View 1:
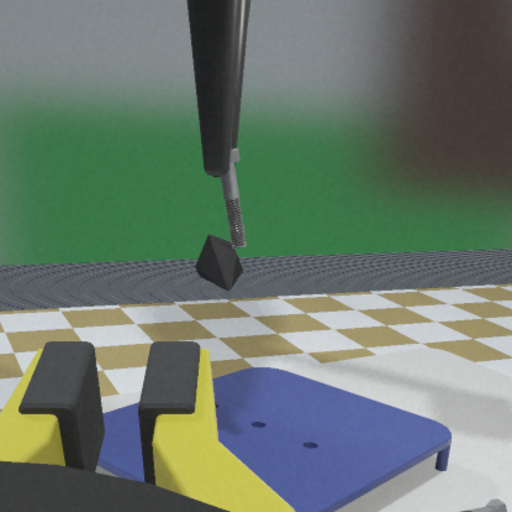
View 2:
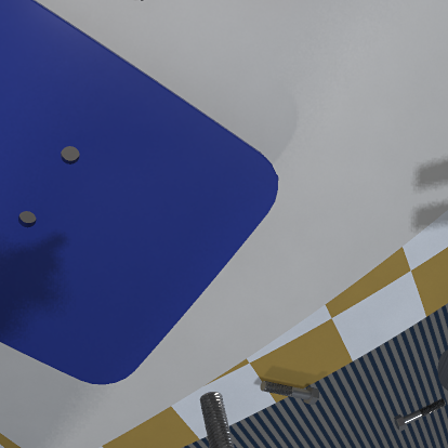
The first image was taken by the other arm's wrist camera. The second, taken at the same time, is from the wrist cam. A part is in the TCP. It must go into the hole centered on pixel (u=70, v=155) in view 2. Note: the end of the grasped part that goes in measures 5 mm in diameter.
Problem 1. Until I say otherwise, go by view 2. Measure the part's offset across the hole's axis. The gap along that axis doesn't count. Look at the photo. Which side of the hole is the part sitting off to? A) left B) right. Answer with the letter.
B
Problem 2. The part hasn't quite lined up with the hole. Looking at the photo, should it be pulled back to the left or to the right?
It should be pulled back to the left.
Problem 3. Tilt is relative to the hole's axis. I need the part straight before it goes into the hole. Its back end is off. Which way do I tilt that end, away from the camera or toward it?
Toward the camera.
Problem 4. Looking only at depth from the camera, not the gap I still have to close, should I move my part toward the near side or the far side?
Toward the near side.
